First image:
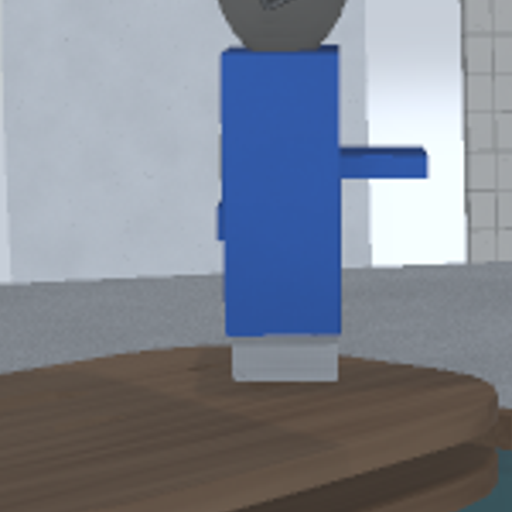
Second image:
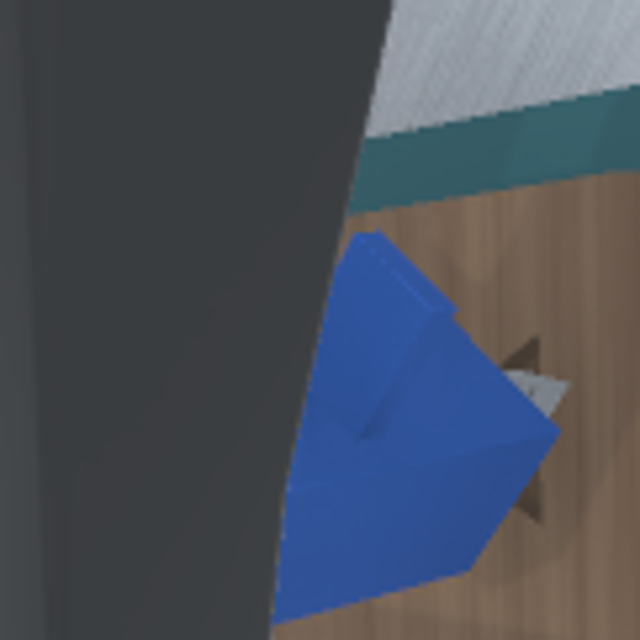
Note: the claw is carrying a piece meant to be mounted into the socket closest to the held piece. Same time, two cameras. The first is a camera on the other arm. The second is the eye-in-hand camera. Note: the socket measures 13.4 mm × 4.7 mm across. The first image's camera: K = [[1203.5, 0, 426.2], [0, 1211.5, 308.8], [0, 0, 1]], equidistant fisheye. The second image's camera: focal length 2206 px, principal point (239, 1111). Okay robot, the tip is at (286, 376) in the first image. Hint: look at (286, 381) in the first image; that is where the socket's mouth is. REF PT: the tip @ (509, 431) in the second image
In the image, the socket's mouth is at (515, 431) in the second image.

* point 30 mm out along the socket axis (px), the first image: (277, 126)
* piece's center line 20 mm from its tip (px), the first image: (283, 209)
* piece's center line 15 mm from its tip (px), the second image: (385, 458)
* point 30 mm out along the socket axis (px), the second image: (204, 451)
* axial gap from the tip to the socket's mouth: 0.6 mm
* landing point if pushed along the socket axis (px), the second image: (515, 431)
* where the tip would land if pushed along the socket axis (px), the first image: (286, 381)

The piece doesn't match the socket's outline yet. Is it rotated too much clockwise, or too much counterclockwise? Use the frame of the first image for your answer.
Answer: It's rotated too much clockwise.

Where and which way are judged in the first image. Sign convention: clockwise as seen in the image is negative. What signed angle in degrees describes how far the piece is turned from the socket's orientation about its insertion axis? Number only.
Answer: -43.1

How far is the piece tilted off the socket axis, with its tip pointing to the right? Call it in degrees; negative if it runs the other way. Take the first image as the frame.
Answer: -1.3

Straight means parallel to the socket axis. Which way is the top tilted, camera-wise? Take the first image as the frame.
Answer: Toward the camera.

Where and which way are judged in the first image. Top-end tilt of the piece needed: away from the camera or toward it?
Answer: The top end needs tilting 8.6° away from the camera.
